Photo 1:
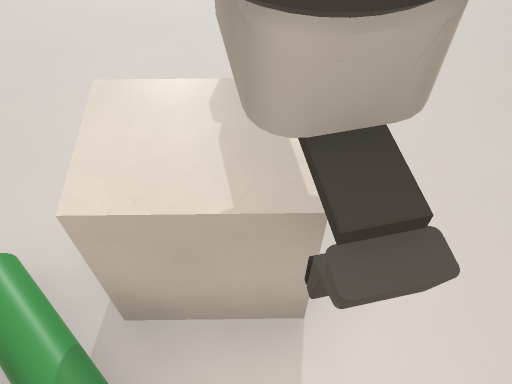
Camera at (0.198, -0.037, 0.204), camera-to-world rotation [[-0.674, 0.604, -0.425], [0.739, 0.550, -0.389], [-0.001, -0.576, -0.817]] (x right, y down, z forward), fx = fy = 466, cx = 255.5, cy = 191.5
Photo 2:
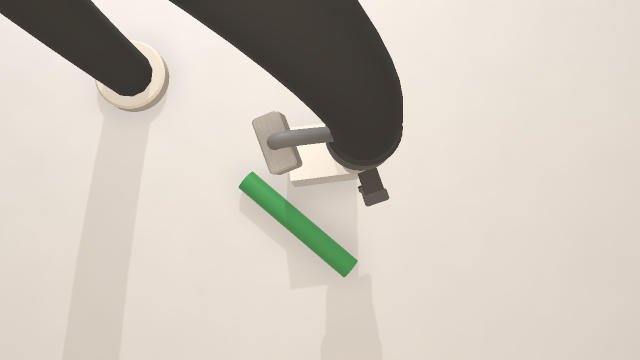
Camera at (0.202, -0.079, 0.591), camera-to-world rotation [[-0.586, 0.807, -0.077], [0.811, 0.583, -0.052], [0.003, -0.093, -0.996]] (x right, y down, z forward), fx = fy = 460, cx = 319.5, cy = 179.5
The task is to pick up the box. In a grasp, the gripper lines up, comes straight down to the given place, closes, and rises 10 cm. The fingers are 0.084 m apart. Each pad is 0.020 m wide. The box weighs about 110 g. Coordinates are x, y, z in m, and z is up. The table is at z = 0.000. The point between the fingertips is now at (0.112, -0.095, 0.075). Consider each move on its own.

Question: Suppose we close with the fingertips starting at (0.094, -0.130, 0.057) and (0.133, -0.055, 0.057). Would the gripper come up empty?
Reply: No

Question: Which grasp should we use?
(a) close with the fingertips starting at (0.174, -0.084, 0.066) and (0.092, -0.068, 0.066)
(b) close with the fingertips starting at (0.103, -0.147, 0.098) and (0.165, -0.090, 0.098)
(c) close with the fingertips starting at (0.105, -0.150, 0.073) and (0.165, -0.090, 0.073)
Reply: (c)

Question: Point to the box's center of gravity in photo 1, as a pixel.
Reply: (209, 210)

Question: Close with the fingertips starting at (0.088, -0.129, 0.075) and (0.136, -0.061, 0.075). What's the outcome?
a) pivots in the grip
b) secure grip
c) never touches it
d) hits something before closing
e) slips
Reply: b

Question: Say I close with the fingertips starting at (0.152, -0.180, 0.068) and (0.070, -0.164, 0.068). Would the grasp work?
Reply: No

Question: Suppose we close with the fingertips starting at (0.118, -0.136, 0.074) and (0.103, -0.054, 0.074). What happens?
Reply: A finger hits the box on the way in.

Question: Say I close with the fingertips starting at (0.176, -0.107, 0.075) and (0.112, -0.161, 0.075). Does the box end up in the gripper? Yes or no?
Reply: Yes

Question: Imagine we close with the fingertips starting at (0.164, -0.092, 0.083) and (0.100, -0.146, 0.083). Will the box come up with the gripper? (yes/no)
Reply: yes

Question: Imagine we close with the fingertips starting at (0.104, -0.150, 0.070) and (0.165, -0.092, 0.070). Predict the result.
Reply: It's held firmly, and lifts cleanly.
